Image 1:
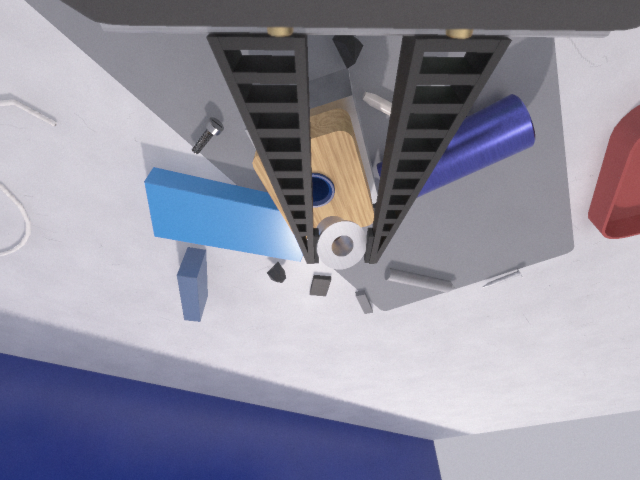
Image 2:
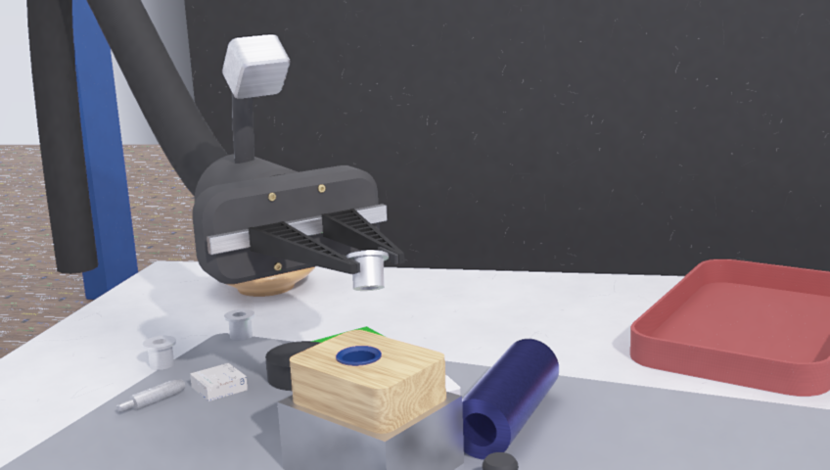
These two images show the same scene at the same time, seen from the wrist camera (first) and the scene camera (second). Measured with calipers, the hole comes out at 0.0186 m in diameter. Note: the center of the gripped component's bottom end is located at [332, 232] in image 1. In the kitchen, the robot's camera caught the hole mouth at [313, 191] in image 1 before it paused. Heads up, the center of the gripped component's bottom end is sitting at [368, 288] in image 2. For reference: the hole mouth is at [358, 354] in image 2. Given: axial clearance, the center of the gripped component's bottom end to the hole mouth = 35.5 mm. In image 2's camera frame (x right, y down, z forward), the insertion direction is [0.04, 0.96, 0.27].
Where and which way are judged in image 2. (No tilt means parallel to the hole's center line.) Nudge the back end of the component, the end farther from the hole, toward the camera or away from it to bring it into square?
Toward the camera

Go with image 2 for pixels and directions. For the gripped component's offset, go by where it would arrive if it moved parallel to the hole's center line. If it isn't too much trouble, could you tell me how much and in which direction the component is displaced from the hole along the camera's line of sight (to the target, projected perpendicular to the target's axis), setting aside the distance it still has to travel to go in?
7 mm away from the camera

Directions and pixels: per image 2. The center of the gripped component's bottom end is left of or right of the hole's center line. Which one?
Right

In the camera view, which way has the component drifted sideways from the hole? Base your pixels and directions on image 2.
To the right
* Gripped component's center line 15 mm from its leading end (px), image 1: [340, 243]
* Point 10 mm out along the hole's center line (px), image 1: [313, 203]
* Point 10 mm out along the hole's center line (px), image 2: [357, 337]
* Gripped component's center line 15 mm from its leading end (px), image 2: [367, 261]
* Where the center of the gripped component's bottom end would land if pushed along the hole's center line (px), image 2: [372, 348]
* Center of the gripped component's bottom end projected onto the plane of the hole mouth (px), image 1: [330, 188]
